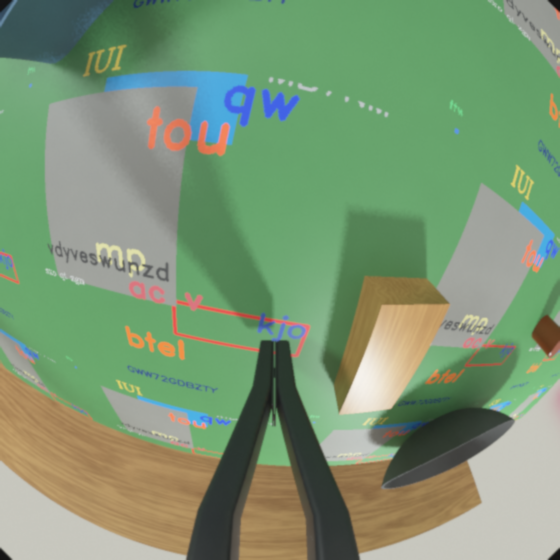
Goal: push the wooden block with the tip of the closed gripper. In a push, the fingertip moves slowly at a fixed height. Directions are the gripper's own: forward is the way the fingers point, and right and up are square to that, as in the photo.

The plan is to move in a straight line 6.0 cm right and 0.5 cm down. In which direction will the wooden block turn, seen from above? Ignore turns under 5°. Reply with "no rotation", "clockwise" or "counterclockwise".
no rotation

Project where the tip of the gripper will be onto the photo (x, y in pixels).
(379, 356)

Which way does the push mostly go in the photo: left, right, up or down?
right

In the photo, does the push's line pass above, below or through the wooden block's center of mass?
Through it
